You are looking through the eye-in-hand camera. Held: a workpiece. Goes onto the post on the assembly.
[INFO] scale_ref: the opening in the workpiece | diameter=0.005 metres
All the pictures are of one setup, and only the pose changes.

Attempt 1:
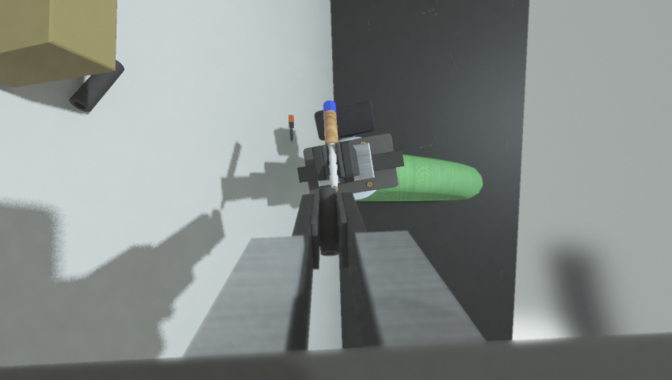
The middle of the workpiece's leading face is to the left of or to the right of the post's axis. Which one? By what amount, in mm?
left, 4.1 mm
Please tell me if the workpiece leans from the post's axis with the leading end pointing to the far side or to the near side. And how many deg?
0°
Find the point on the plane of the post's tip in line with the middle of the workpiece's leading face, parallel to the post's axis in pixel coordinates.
(327, 186)
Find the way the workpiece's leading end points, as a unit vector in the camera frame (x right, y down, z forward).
[-0.04, -0.87, 0.50]

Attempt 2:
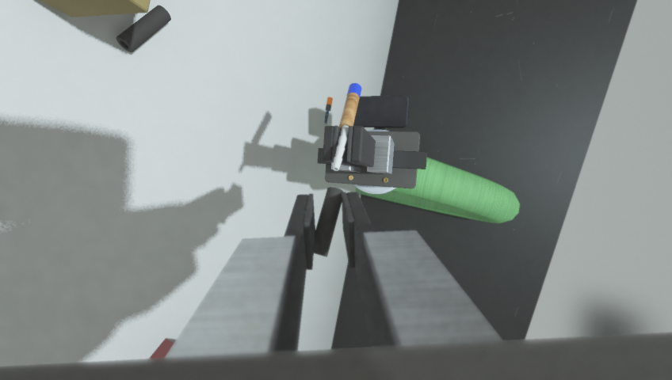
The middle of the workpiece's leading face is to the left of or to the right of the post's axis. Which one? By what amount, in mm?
right, 2.8 mm
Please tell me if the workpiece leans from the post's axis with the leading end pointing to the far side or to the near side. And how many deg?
near side, 11°
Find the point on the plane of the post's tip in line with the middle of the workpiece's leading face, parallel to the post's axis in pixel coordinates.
(340, 172)
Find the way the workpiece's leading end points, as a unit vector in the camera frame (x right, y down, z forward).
[0.26, -0.92, 0.28]

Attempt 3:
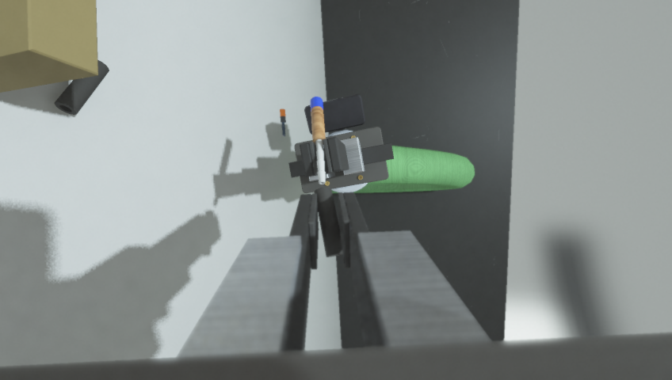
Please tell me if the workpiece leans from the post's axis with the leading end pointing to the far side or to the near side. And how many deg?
near side, 8°
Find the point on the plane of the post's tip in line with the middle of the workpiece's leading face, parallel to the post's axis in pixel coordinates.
(321, 178)
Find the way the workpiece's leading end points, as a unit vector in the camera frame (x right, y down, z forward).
[-0.19, -0.92, 0.35]

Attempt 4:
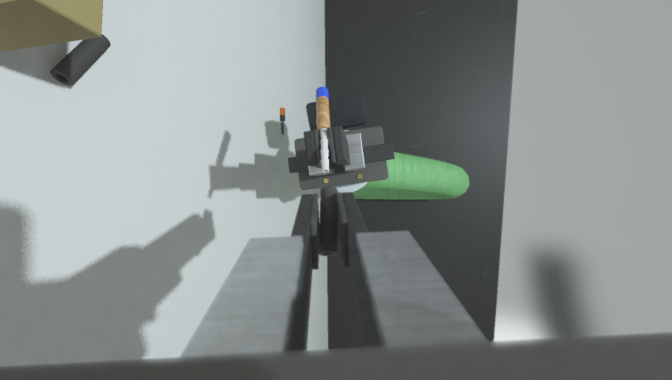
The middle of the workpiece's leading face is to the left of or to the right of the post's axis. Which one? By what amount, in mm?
right, 1.6 mm
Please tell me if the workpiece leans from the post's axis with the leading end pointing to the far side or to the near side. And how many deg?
near side, 1°
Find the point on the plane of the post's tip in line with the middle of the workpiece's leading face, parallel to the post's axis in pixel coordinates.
(328, 174)
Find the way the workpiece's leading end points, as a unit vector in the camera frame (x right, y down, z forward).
[0.02, -0.87, 0.49]

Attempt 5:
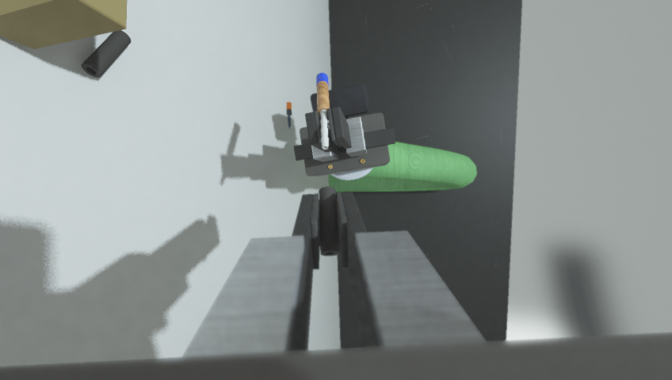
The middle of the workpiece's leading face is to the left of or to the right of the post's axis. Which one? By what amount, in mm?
0.0 mm
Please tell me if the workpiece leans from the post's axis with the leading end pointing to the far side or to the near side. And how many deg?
0°
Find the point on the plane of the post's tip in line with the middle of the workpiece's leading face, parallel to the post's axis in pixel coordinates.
(325, 147)
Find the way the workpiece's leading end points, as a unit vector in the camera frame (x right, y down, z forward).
[-0.04, -0.87, 0.50]
